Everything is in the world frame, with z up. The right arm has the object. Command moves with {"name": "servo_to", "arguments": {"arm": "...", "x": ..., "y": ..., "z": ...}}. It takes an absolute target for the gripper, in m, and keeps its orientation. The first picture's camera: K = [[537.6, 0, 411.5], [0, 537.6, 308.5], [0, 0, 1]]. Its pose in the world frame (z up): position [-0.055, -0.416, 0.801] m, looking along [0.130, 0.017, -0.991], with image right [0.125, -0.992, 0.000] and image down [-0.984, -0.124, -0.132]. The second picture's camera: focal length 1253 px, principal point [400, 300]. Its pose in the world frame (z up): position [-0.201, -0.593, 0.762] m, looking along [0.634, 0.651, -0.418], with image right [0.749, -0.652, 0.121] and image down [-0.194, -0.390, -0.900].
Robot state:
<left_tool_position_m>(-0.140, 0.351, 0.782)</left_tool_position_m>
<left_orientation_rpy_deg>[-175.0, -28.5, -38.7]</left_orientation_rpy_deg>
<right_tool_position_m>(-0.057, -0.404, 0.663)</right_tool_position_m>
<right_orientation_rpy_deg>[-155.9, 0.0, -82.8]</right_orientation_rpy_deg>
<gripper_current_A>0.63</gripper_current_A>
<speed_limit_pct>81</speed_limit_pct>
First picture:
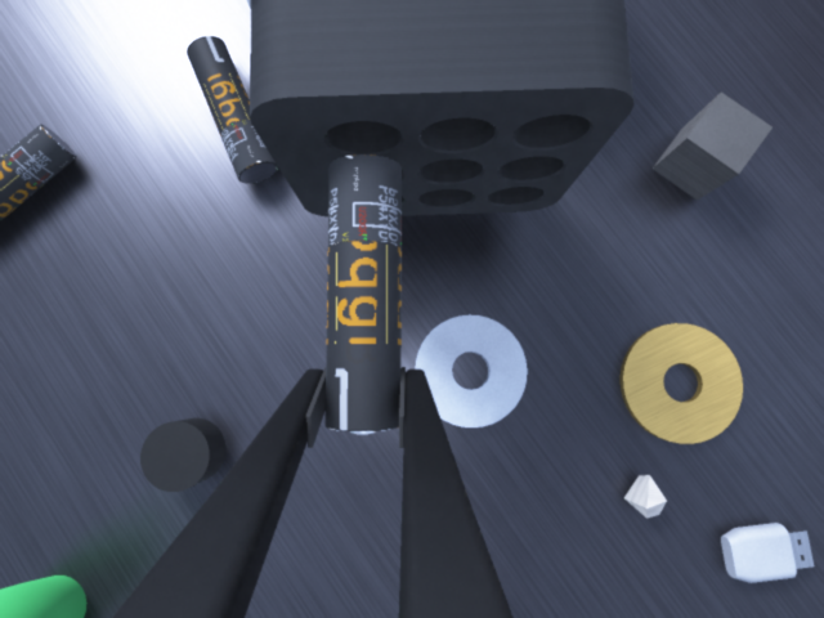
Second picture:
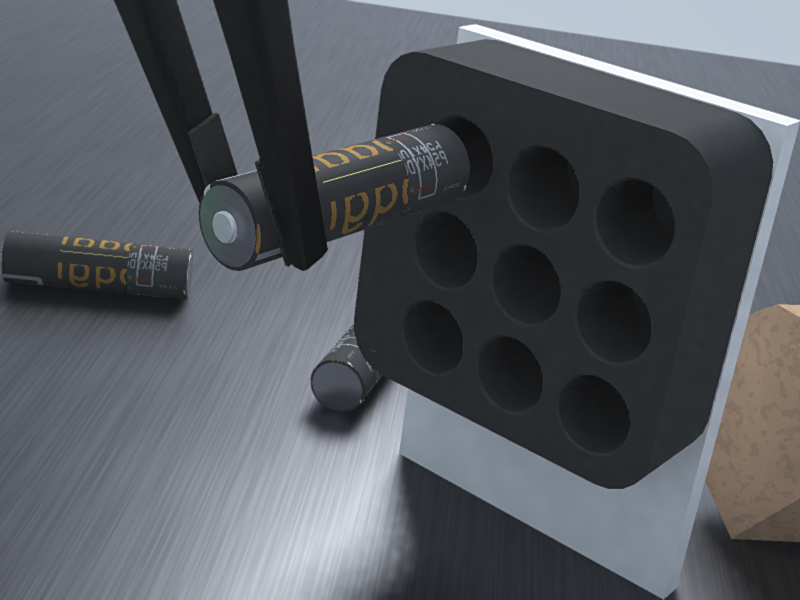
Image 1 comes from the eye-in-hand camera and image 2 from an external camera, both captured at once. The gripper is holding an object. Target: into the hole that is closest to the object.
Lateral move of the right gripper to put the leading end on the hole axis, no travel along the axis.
{"name": "servo_to", "arguments": {"arm": "right", "x": -0.057, "y": -0.404, "z": 0.663}}
